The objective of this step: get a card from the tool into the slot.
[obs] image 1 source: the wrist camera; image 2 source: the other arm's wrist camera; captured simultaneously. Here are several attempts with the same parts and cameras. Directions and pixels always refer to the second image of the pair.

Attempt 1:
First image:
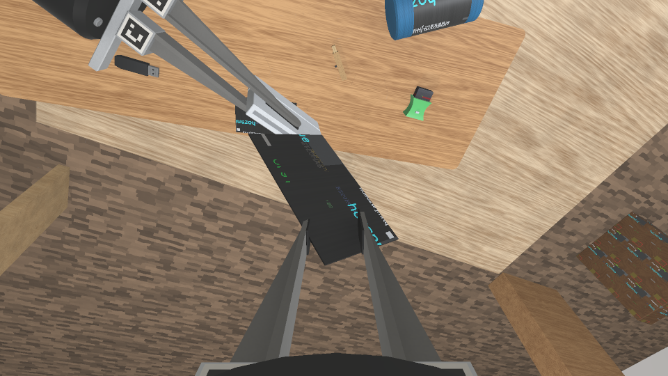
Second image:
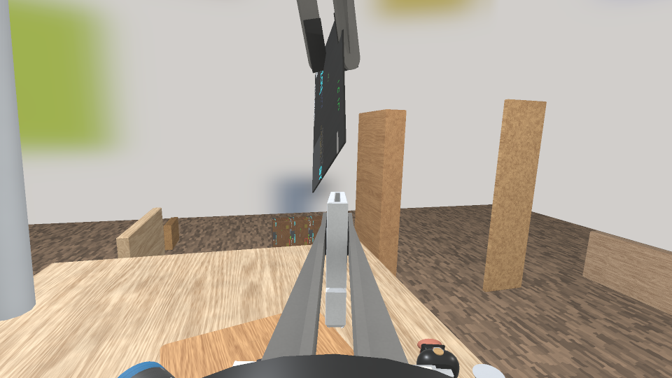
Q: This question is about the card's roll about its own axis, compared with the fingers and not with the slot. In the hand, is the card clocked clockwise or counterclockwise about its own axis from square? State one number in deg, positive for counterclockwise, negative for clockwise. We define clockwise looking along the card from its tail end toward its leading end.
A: -33

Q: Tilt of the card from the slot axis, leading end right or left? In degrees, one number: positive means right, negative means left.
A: 1

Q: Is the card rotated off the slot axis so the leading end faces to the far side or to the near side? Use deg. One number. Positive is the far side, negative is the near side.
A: -28

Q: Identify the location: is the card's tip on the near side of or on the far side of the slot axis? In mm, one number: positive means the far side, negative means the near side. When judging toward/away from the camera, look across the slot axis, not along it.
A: -6

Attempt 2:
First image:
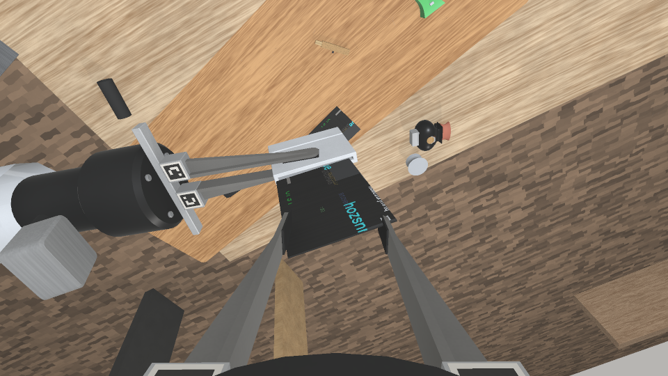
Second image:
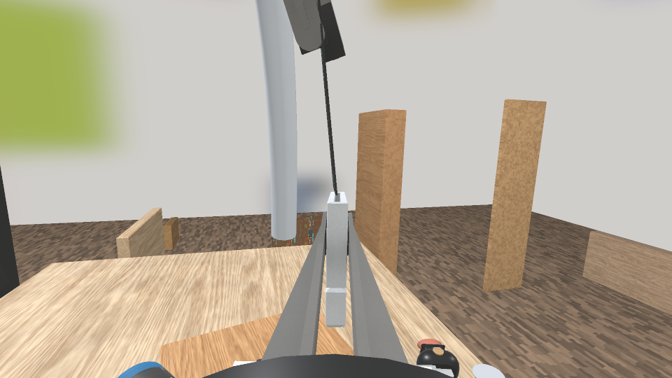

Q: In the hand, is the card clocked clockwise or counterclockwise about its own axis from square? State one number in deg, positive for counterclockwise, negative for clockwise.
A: 13

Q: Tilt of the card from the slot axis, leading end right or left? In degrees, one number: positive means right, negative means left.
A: 6

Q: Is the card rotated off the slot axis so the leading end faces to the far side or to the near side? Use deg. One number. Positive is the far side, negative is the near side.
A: 0

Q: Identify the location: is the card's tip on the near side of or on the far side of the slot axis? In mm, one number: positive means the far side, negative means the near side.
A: -3

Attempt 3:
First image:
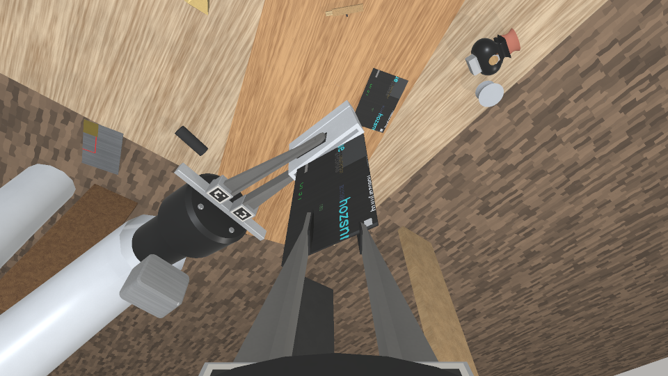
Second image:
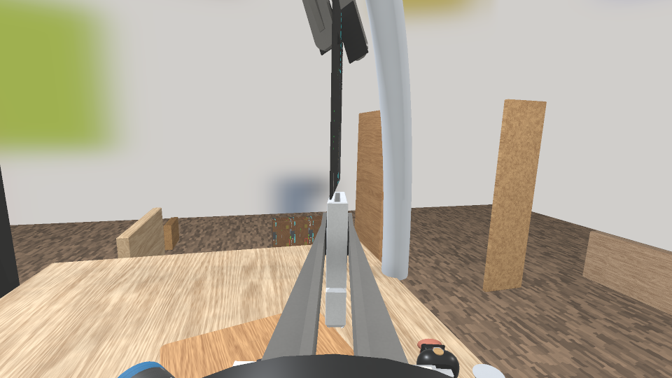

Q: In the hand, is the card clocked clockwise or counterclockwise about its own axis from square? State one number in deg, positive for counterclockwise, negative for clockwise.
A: 32

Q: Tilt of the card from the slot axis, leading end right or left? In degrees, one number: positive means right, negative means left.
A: 0

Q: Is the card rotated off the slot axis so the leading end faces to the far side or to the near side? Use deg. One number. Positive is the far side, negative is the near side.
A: 8

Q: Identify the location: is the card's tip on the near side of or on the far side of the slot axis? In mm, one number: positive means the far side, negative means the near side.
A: 4

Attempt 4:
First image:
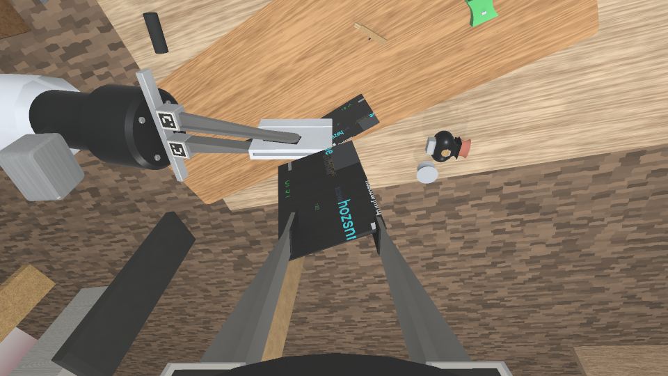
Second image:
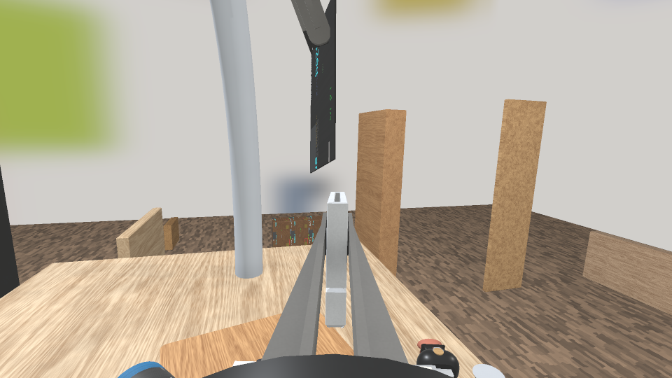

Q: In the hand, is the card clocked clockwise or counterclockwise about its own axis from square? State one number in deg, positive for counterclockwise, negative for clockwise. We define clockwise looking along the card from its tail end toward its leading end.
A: 17

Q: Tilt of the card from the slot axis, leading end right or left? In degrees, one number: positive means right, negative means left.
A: 1

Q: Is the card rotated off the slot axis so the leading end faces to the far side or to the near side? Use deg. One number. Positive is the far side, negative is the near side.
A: -8

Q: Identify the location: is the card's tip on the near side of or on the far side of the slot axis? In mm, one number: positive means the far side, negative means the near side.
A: 19

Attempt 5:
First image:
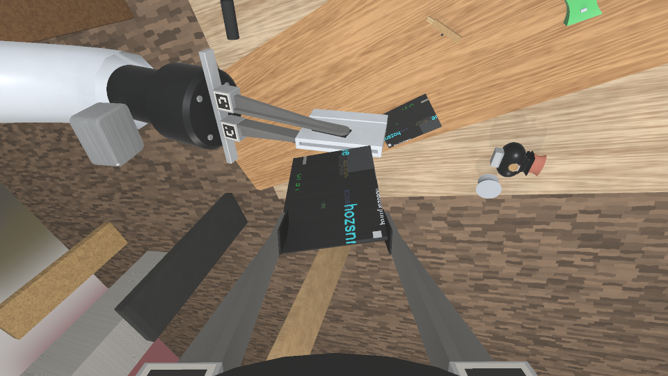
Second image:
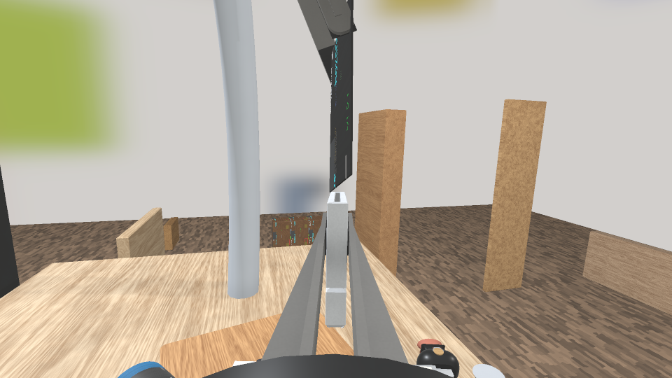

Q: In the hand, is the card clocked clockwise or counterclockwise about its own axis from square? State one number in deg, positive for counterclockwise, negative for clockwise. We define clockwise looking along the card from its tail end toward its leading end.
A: 11

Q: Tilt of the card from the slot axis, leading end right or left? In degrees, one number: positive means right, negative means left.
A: 0

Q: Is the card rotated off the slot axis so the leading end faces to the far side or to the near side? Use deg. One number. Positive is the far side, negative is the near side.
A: -12

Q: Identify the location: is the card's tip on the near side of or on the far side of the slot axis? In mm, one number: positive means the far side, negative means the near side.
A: -3
